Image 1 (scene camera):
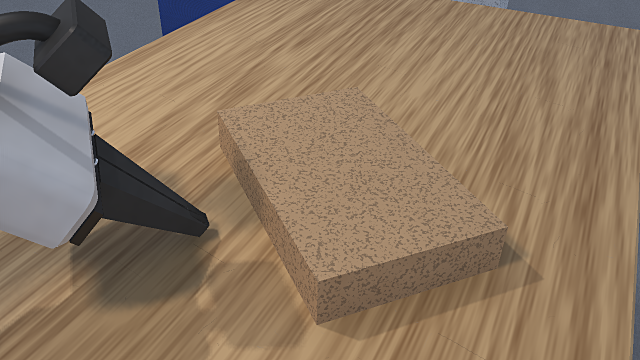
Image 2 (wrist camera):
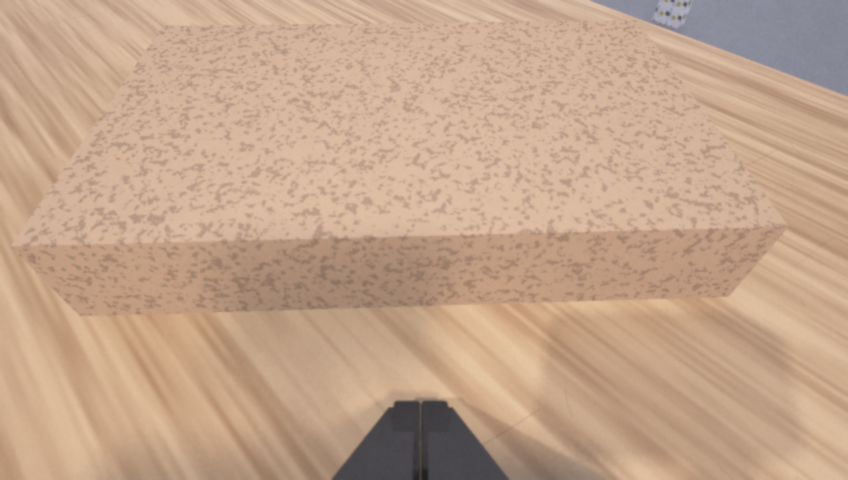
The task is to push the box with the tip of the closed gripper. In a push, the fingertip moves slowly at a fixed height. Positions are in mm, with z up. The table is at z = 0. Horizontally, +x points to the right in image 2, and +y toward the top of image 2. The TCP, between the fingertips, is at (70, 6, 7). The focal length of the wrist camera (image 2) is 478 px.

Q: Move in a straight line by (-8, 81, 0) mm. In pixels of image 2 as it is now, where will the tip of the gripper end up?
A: (400, 203)

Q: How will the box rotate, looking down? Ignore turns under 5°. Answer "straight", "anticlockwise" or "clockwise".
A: straight
